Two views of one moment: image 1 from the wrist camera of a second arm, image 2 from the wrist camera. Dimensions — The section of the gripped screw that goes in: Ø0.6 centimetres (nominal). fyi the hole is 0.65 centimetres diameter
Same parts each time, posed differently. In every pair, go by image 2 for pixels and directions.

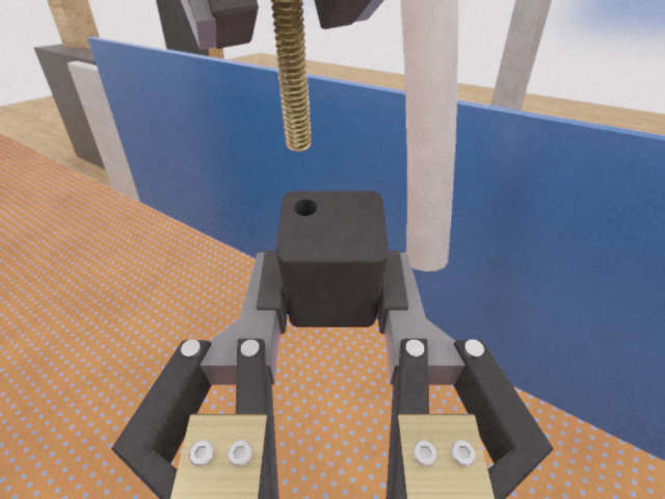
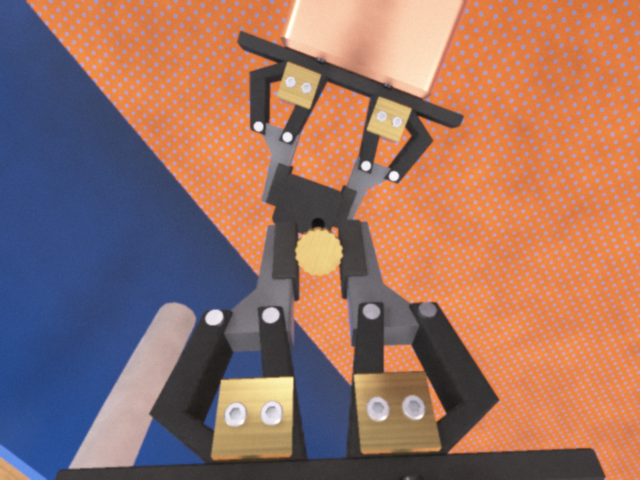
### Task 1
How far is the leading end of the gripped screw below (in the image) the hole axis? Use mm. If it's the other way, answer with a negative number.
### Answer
1.9
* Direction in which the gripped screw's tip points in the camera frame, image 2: [-0.01, -0.14, 0.99]
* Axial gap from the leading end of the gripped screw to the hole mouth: 19.9 mm

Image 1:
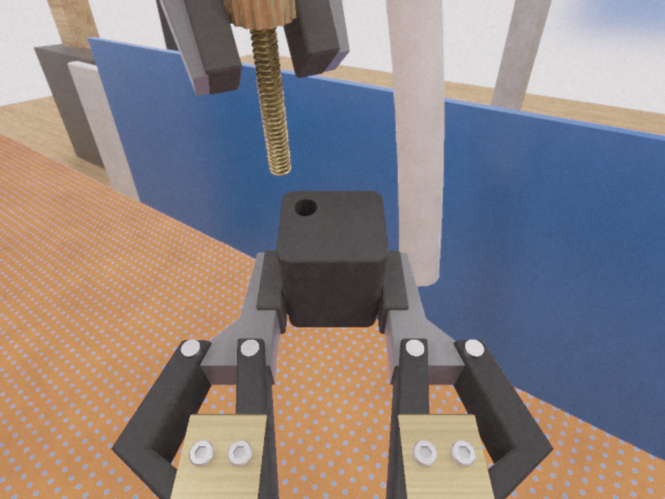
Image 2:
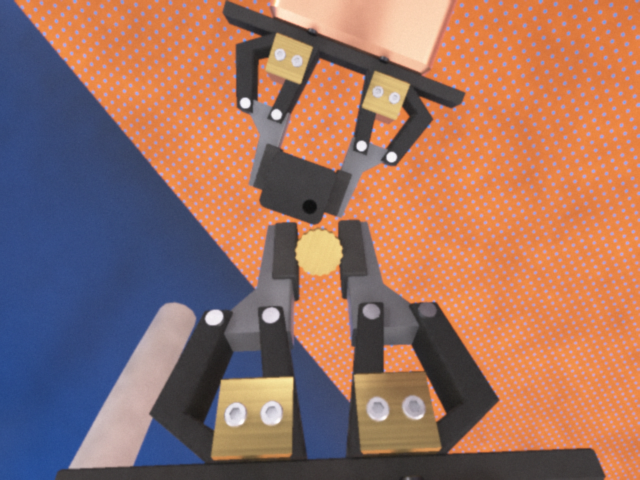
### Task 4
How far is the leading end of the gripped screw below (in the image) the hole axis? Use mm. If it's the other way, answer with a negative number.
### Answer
11.2
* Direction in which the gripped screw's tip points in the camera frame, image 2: [-0.01, -0.14, 0.99]
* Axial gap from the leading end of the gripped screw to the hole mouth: 5.4 mm

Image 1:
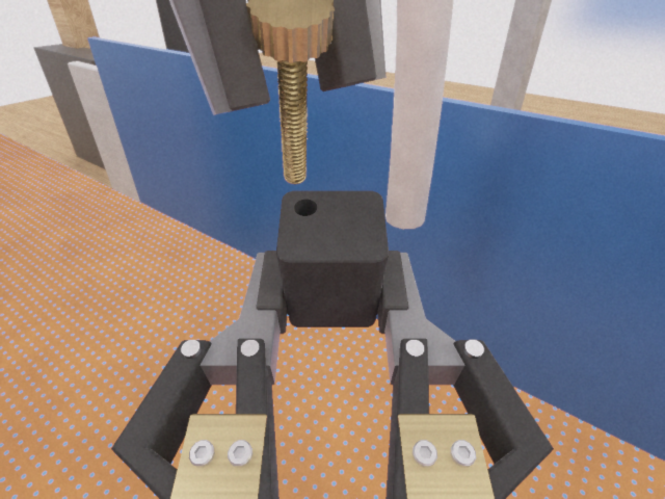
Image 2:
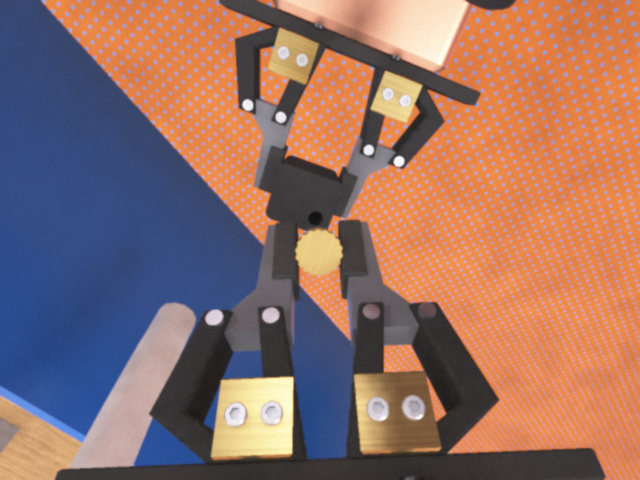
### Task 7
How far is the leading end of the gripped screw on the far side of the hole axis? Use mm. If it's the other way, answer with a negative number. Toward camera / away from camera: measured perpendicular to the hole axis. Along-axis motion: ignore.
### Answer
4.6
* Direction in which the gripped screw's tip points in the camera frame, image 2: [-0.01, -0.14, 0.99]
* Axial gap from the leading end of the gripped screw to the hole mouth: 7.9 mm

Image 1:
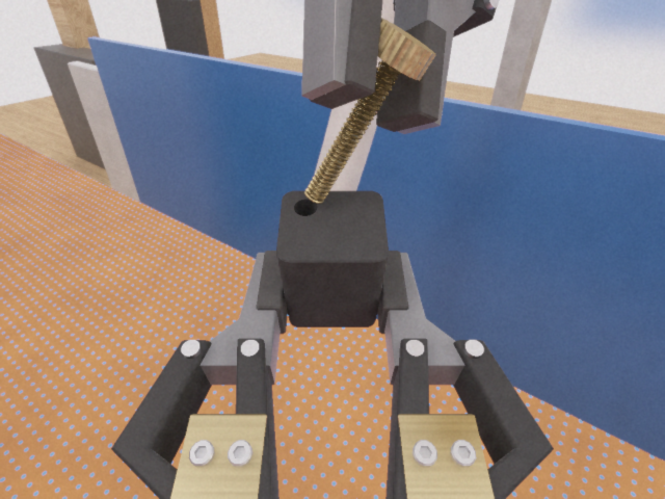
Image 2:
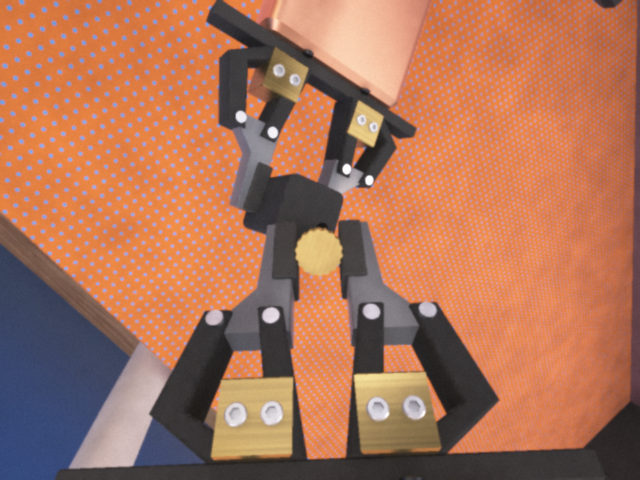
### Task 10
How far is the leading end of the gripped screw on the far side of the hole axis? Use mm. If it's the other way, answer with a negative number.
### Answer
-2.8
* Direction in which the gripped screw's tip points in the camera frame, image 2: [-0.01, -0.14, 0.99]
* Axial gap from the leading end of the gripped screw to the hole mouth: 1.5 mm
